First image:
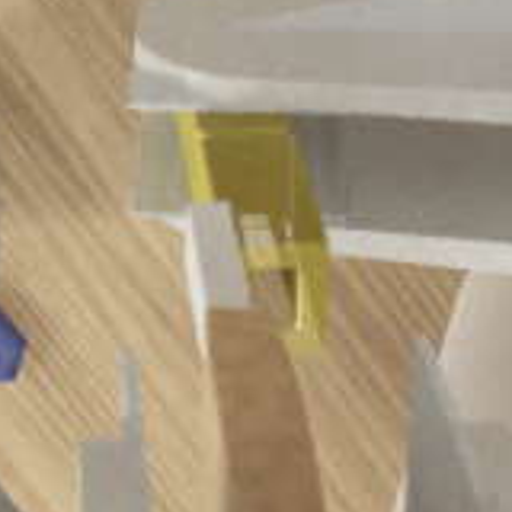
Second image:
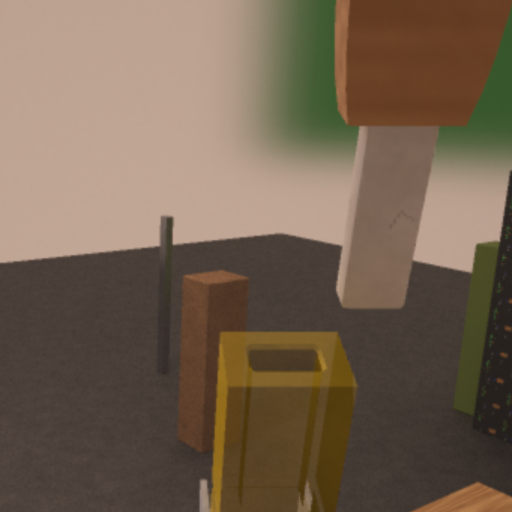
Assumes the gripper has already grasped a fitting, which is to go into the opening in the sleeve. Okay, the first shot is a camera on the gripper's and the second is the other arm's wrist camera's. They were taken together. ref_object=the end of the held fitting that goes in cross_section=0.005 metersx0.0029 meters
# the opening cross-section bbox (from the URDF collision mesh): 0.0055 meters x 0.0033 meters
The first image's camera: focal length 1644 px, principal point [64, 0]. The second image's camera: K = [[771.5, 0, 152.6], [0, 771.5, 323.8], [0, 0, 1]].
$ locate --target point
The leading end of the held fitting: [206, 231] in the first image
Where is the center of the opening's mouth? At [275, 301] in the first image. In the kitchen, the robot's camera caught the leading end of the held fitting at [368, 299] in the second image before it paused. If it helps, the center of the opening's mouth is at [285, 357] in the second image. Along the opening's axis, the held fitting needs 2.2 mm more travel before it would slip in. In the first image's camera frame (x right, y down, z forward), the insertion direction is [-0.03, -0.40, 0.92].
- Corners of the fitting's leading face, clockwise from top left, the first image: [186, 200], [228, 199], [226, 262], [184, 263]
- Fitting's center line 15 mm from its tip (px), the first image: [232, 362]
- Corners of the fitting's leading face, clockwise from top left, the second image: [335, 291], [395, 291], [403, 309], [341, 308]
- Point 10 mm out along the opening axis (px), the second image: [298, 243]
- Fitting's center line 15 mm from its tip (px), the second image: [399, 121]
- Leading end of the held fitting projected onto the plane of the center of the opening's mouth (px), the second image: [364, 322]
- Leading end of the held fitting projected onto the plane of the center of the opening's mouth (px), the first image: [203, 215]

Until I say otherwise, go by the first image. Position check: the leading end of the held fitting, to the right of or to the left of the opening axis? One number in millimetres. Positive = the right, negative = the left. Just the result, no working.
-4

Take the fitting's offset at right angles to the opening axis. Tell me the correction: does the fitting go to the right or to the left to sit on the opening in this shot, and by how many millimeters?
To the right, 4 millimeters

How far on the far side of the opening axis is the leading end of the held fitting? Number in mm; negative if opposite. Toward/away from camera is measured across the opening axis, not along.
-8

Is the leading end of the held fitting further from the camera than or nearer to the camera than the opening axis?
Nearer
